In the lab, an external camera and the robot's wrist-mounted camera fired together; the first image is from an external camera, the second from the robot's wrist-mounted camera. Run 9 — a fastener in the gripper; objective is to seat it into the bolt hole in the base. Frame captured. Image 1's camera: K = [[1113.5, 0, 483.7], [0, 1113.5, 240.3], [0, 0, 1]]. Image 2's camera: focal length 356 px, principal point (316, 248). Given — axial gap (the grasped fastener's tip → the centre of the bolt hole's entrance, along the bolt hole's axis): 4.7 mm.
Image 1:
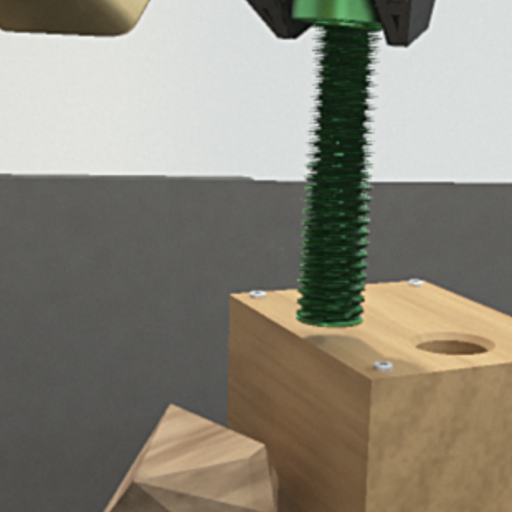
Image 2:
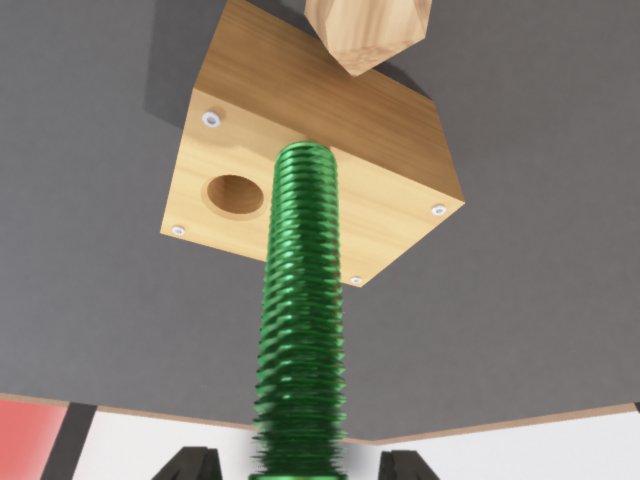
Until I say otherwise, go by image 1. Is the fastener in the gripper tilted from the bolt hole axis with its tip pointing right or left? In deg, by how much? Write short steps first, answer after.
Tip at (329, 321)
50 mm back along its center line: (343, 101)
If it were straight, that would be at (338, 101)
The difference has a component of 4.5 px right
At about 4.54 px/mm, that's 4.5 / 4.54 = 1.0 mm
Its tail end leans asin(1.0 / 50) = 1° that way, so its tip points left
=> 1° left

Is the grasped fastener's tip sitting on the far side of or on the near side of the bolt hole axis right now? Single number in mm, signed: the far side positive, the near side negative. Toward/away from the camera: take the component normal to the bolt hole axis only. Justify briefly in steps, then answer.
Image 1: tip at (329, 321), bolt hole at (452, 343)
Image 2: tip at (306, 164), bolt hole at (235, 199)
Let g be the gap along the axis, d the offset away from image 1's camera, and s the offset to the right in image 1
s ≈ -28.5 mm
In image 1 it looks 3.4 mm out along the axis: 0.96 g + 0.26 d + 0.01 s = 3.4
In image 2 it looks 15.3 mm across the axis (right is positive): 0.79 d - 0.61 s = 15.3
Solving: g = 4.6 mm, d = -2.6 mm
=> -2.6

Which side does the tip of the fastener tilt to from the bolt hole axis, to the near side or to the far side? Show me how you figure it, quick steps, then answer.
If it were straight, the fastener would be seen about 76° from end-on
It's seen about 79° from end-on
Its tail end leans 79 - 76 = 3° to the far side, so its tip points to the near side
=> near side
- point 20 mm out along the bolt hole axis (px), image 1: (457, 259)
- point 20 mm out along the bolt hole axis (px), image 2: (224, 254)
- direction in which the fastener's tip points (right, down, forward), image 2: [0.00, -0.84, 0.54]
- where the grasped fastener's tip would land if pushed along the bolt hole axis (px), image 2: (306, 151)
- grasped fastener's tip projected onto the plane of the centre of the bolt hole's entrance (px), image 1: (328, 341)
